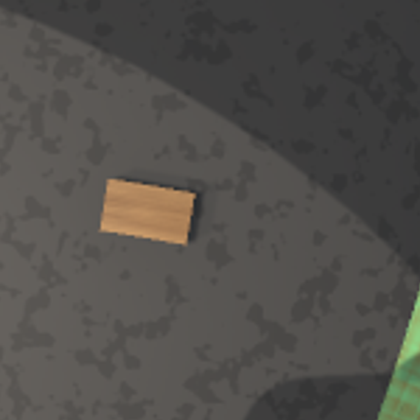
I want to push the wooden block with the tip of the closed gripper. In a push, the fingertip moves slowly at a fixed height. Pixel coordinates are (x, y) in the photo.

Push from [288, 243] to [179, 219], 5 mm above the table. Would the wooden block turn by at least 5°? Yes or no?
No
